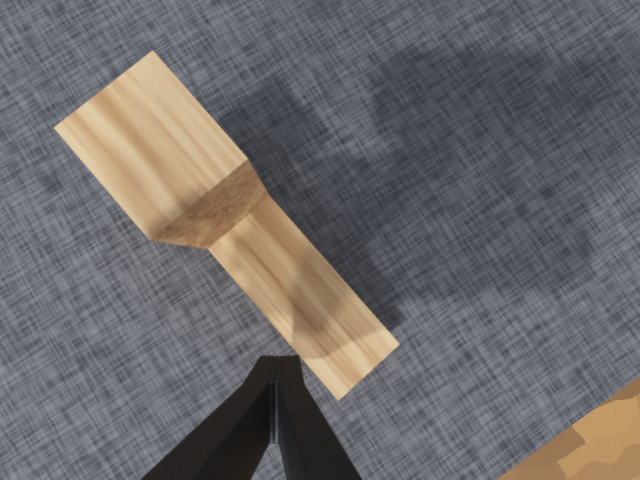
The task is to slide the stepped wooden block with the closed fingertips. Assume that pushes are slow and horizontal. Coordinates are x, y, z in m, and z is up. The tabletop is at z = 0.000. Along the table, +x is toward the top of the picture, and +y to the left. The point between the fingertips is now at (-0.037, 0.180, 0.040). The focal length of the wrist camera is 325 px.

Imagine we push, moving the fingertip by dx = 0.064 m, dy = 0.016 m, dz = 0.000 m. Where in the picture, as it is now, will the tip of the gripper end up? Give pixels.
(233, 189)

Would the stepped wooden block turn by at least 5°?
No

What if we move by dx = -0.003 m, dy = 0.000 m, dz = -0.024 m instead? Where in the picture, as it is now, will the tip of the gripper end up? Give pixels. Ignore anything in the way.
(285, 368)

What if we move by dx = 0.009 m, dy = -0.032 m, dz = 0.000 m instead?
(377, 352)
